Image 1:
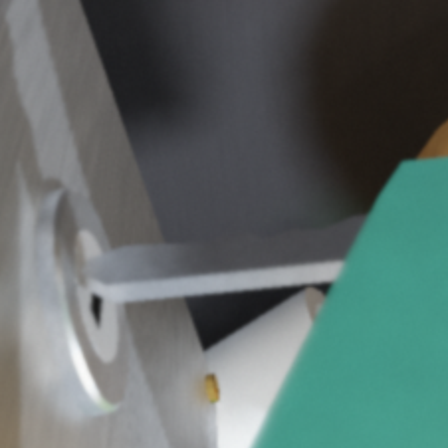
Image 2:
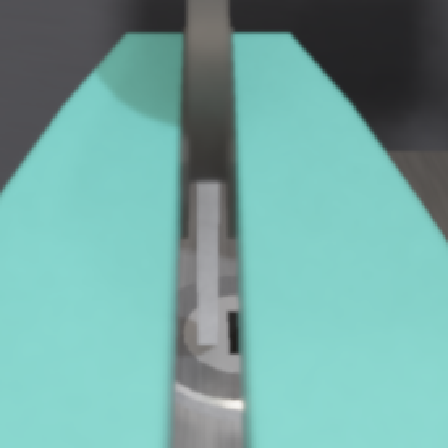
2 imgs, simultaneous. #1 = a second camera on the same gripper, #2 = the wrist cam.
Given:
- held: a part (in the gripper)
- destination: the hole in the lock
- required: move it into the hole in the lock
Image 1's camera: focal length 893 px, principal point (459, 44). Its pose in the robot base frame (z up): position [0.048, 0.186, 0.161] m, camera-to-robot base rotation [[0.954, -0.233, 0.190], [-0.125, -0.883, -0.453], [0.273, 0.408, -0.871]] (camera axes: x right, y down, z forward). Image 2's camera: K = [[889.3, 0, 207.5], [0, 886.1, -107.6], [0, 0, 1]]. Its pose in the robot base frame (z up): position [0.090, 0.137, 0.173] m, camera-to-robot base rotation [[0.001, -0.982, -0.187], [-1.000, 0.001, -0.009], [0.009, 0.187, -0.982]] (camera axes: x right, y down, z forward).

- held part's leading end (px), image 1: (88, 273)
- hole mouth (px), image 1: (97, 295)
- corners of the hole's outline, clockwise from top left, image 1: (95, 260), (104, 282), (98, 331), (89, 309)
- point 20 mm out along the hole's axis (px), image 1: (310, 235)
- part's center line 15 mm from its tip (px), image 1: (252, 256)
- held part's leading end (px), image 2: (207, 337)
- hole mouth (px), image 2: (241, 331)
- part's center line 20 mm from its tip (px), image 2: (207, 195)
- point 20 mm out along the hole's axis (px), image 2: (242, 157)
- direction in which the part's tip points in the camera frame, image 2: [0.00, 0.89, 0.45]
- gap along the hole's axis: 0.4 mm
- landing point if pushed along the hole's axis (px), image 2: (207, 340)
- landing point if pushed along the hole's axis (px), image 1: (83, 274)
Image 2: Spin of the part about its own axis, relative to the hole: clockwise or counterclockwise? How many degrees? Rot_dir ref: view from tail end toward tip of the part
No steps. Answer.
0.5° clockwise
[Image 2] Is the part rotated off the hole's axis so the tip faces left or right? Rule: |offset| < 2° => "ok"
ok
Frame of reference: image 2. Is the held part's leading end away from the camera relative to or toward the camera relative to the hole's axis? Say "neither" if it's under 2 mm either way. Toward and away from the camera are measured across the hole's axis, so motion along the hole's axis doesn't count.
neither
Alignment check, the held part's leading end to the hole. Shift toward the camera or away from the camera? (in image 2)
away
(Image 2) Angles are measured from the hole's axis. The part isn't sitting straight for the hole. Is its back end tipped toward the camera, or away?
Toward
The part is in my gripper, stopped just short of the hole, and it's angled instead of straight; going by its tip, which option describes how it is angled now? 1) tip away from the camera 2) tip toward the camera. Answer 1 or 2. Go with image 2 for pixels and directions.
1
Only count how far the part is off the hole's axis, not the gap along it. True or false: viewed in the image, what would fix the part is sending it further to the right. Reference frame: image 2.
True
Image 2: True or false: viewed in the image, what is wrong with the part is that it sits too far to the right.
False
